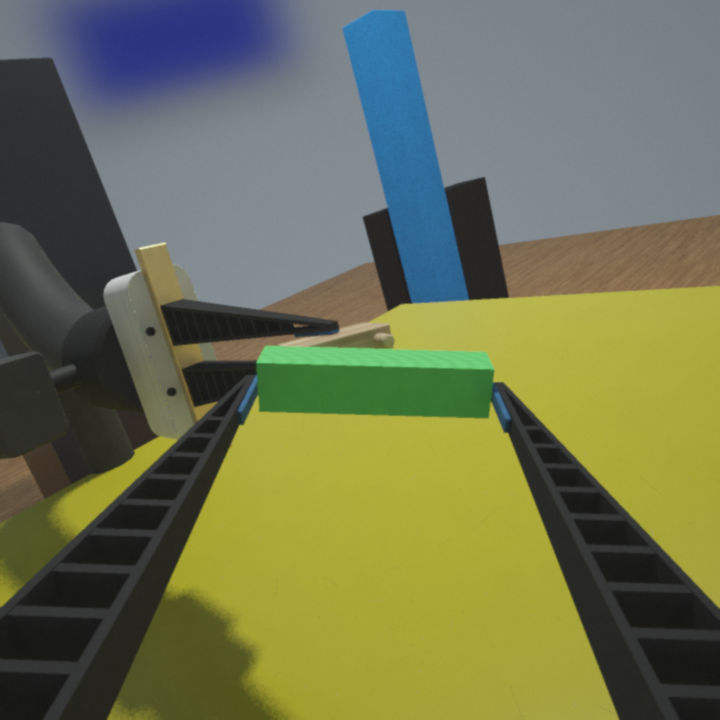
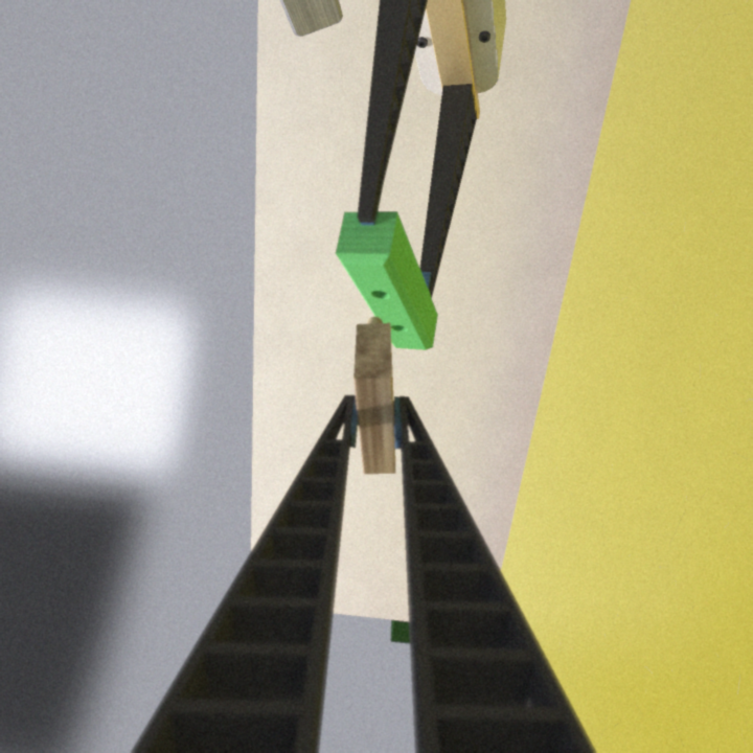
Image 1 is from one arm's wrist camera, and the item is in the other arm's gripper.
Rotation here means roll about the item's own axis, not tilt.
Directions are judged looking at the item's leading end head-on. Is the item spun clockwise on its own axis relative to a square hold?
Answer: yes

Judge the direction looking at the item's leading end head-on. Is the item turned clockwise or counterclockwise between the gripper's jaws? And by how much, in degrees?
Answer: 4.0° clockwise

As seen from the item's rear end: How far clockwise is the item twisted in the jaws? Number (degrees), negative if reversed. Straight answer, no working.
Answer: -4.0

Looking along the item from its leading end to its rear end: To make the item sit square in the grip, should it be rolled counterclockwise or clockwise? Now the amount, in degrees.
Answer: 4.0° counterclockwise
